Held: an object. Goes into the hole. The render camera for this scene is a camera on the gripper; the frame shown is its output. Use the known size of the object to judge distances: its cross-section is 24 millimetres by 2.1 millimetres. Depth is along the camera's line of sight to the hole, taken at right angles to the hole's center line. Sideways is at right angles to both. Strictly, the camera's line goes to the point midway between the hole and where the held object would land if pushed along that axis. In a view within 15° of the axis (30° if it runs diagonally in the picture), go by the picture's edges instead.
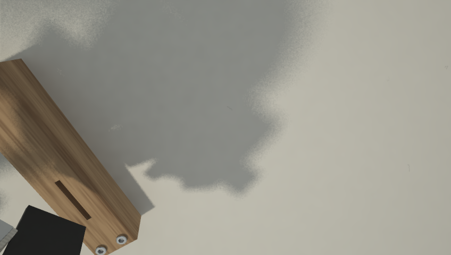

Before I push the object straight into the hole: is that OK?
No. Swing the object's back end 9° left and 4° toward the camera, pivoting on its leading end. Twist it 22° clockwise, as seen from its back end. Shift the object 2.1 mm right and 2.5 mm away from the camera. Then push it straight in.
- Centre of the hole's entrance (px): (73, 200)
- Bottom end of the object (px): (57, 217)
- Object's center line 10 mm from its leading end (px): (50, 236)
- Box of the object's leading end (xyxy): [26, 204, 86, 229]
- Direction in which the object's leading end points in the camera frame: [-0.26, -0.45, 0.86]
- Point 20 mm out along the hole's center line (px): (57, 228)
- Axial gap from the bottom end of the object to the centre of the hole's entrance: 17.3 mm
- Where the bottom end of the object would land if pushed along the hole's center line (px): (71, 194)
